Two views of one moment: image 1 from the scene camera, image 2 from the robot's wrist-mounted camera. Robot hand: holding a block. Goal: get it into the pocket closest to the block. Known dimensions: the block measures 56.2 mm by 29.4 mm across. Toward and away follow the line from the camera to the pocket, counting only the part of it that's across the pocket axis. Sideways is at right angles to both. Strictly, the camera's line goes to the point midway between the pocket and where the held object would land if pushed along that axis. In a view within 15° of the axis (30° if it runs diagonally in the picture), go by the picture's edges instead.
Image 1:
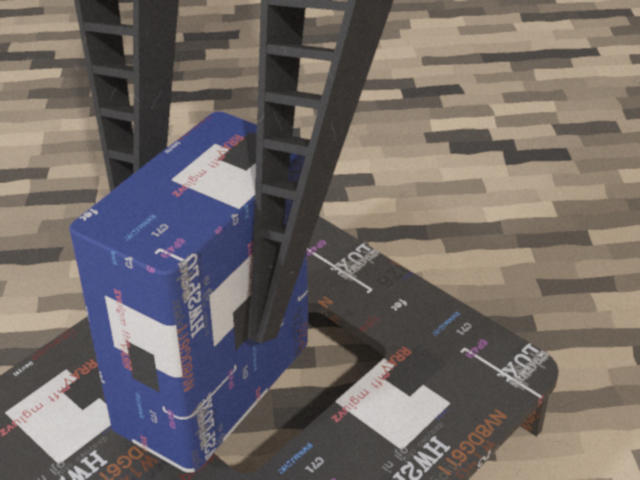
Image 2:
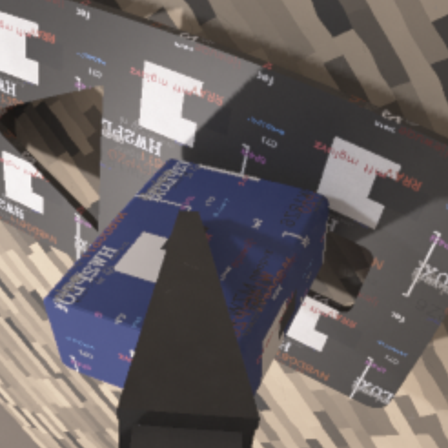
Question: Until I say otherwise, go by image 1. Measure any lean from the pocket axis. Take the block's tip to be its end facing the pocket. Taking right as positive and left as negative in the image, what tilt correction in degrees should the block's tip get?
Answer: 2°
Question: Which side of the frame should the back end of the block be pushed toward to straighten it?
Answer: Left
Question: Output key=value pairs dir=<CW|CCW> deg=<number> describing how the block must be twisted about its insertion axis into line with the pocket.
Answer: dir=CW deg=11
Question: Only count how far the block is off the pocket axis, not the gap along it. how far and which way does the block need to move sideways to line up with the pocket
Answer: 19.2 mm right
